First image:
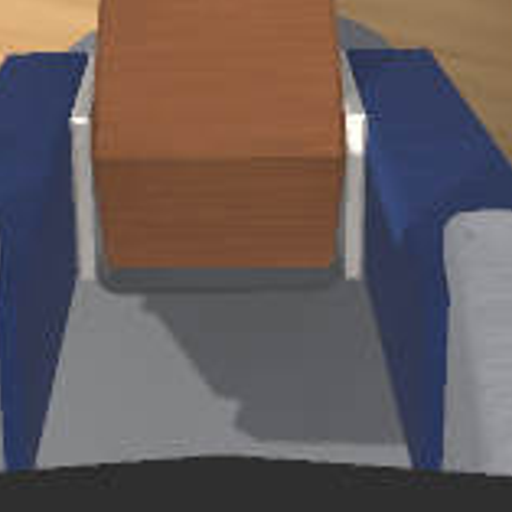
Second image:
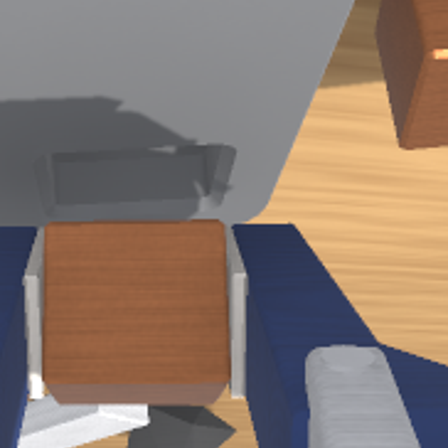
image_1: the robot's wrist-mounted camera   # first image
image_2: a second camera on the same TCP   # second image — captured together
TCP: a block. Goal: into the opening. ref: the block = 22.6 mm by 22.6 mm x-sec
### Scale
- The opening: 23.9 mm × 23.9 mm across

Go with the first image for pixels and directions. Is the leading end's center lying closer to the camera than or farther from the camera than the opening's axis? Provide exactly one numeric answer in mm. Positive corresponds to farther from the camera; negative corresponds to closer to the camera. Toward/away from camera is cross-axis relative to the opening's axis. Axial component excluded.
-5.5
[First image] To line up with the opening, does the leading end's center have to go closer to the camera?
no
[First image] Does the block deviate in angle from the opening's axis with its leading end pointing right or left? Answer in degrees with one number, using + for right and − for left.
-3
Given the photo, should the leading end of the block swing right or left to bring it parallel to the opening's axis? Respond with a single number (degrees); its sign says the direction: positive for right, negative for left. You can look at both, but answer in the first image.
3
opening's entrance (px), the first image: x=218, y=184
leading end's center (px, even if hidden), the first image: x=218, y=175
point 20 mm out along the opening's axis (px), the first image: x=207, y=78
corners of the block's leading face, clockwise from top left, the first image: x=120, y=94, x=315, y=92, x=327, y=264, x=112, y=265
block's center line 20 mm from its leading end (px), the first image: x=217, y=53
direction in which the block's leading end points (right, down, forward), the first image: [0.03, 0.64, 0.77]
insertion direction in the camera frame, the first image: [0.09, 0.62, 0.78]
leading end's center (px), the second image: x=134, y=243
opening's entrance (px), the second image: x=133, y=185
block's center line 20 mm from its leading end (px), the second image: x=136, y=393
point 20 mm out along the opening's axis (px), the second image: x=143, y=321
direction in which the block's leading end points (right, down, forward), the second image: [0.00, -0.96, 0.29]
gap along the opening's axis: 10.4 mm
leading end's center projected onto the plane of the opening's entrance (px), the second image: x=129, y=171
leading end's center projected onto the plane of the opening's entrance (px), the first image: x=224, y=226
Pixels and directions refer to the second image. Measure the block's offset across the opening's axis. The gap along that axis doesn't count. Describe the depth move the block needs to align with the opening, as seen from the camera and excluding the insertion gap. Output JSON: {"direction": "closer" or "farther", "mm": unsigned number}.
{"direction": "farther", "mm": 5.5}
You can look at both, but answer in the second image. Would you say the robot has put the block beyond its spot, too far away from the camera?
No
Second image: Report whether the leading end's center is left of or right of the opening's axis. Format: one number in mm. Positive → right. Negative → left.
-0.4
